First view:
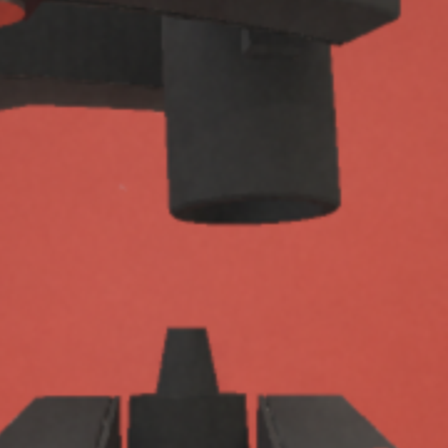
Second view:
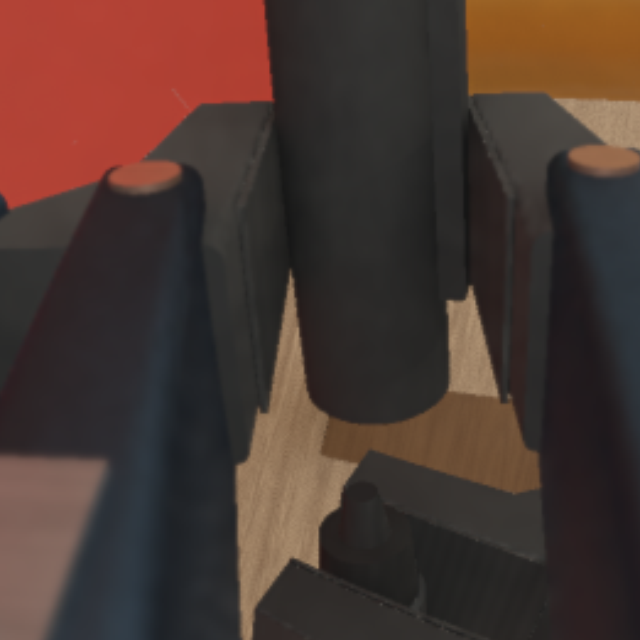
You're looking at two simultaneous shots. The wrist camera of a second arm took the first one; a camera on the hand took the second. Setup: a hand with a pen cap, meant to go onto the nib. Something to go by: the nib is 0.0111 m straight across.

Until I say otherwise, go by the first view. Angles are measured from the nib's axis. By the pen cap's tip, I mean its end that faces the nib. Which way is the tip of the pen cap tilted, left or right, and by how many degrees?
Right, 2 degrees

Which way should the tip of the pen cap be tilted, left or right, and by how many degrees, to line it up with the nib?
Left, 2 degrees

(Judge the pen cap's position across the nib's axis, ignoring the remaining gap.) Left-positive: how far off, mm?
-6 mm

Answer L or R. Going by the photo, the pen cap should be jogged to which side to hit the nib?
L
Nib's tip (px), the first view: (186, 327)
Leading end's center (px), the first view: (255, 212)
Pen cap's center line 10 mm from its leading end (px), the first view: (249, 101)
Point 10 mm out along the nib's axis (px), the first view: (185, 211)
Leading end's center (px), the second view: (378, 383)
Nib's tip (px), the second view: (361, 491)
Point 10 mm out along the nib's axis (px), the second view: (356, 413)
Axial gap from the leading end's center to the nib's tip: 10 mm
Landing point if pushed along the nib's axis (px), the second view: (382, 458)
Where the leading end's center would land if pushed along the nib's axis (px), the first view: (256, 326)
